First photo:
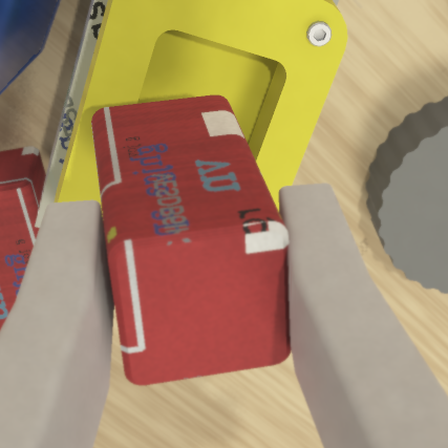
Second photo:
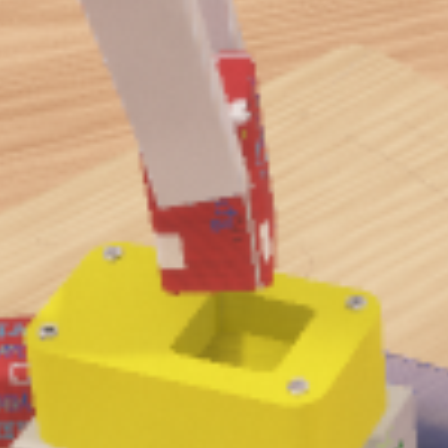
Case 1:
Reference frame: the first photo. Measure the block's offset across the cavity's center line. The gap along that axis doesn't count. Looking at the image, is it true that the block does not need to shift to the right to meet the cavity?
No
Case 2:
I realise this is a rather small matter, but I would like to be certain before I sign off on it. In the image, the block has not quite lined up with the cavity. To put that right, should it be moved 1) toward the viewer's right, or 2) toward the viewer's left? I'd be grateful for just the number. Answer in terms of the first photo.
1
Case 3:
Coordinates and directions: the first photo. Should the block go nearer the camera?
Yes
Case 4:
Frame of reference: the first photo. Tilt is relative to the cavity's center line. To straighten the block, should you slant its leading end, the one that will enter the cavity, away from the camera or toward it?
away
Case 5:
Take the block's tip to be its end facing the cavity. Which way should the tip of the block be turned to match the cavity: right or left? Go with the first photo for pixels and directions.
Right
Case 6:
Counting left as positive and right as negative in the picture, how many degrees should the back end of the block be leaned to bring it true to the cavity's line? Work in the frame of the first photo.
5.5°
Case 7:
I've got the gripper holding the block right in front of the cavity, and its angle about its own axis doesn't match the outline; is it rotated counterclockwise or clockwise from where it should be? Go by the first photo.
It's rotated 21.8° counterclockwise from where it should be.
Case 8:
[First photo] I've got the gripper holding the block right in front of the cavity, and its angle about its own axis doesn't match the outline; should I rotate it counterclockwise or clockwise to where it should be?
Rotate it 21.8° clockwise.
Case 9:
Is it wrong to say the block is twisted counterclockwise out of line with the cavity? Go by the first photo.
No
